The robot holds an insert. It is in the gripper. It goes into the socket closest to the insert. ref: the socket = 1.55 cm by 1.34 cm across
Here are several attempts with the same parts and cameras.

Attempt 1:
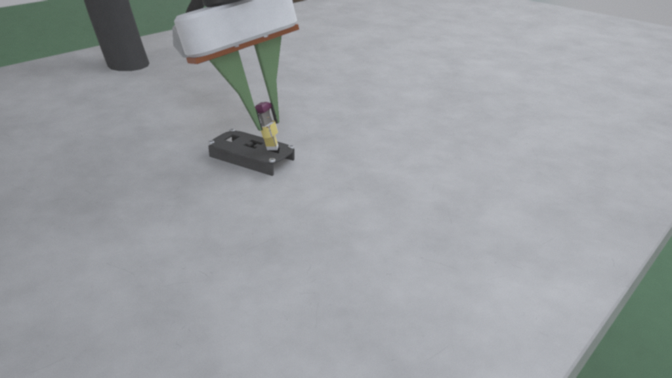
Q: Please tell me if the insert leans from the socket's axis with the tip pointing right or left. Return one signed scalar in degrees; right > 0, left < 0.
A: 13.2
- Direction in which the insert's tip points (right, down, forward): [0.21, 0.88, 0.42]

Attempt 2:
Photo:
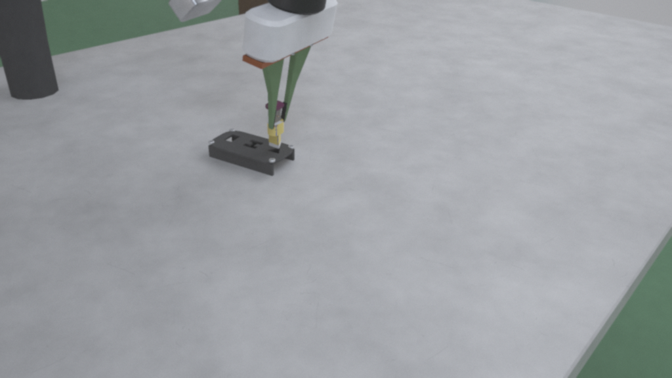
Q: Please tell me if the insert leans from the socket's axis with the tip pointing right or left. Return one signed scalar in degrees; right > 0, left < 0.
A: 0.3
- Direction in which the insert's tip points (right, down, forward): [-0.02, 0.85, 0.52]

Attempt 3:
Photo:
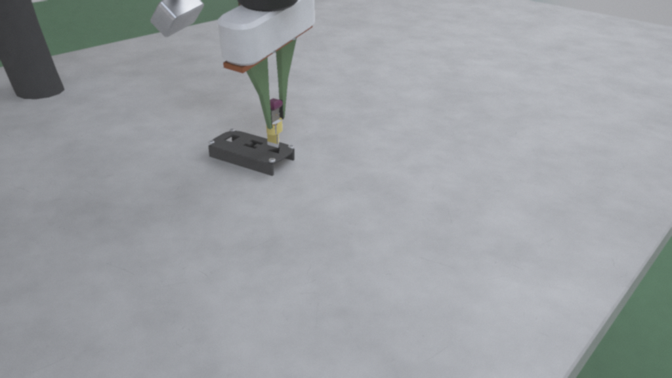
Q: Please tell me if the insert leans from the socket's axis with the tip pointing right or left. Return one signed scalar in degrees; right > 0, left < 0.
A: 0.0
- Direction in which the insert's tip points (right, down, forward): [-0.03, 0.85, 0.52]

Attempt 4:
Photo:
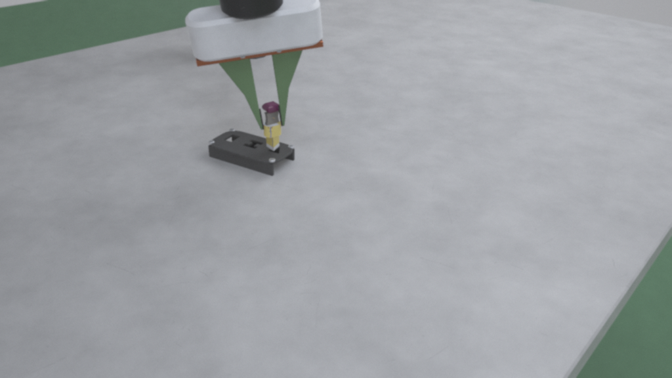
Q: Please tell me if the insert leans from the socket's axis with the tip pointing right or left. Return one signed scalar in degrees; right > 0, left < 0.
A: 0.1
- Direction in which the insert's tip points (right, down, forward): [-0.03, 0.85, 0.52]

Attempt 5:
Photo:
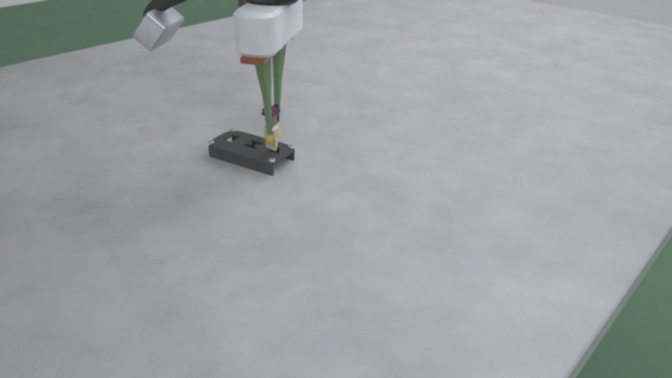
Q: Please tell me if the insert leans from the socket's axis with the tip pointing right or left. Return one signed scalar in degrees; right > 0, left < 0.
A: 0.7
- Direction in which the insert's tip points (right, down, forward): [-0.04, 0.71, 0.70]

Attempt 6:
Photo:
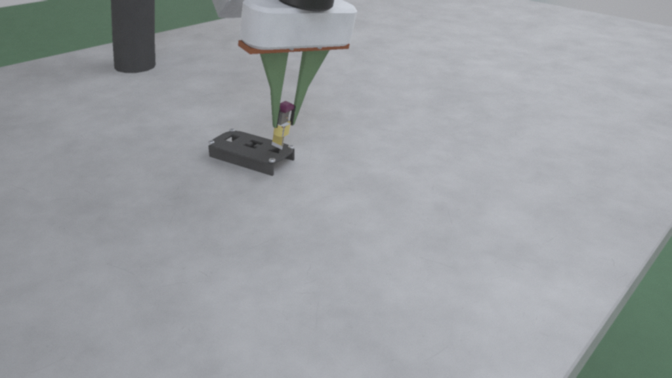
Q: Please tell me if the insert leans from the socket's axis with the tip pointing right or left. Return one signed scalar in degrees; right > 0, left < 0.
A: -9.8
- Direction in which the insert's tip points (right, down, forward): [-0.20, 0.83, 0.52]

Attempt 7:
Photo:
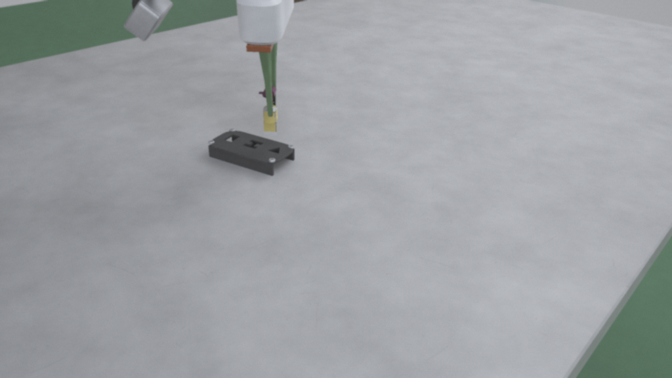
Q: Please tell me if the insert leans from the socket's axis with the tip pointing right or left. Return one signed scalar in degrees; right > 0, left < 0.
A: 0.0
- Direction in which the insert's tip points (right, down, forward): [-0.03, 0.85, 0.52]

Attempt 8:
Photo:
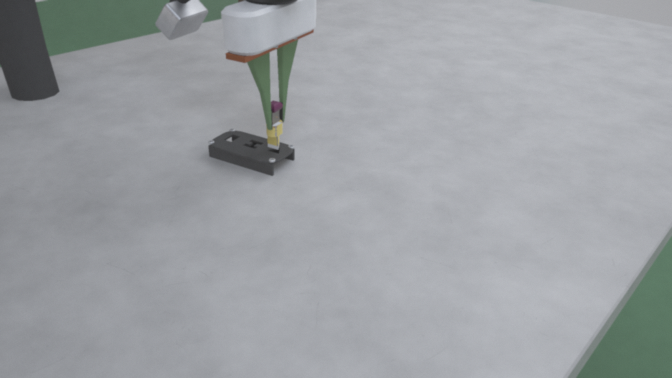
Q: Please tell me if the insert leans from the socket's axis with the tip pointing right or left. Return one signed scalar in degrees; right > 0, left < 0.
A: 0.0
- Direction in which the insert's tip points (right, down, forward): [-0.03, 0.85, 0.52]
